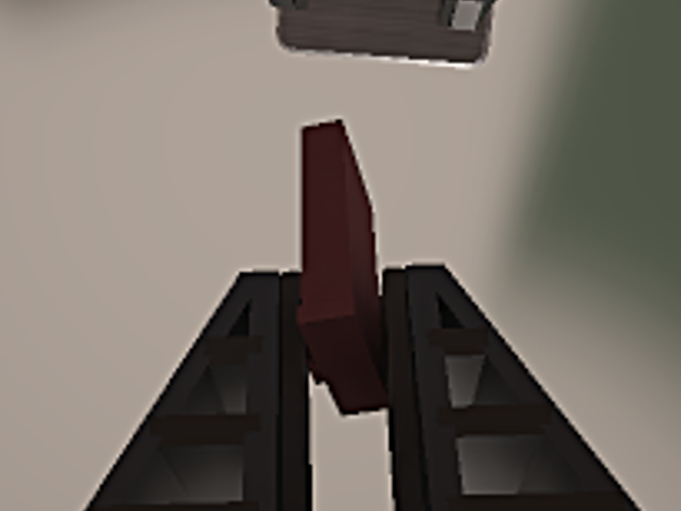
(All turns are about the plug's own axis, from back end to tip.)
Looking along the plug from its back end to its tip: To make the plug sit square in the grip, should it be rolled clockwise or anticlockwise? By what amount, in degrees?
12 degrees clockwise
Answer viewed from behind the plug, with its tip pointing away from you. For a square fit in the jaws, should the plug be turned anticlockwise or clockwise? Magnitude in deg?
12 degrees clockwise
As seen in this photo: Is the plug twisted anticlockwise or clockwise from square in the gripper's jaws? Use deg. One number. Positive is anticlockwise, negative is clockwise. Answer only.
12
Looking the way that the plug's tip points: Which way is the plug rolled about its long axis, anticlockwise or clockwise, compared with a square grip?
Anticlockwise
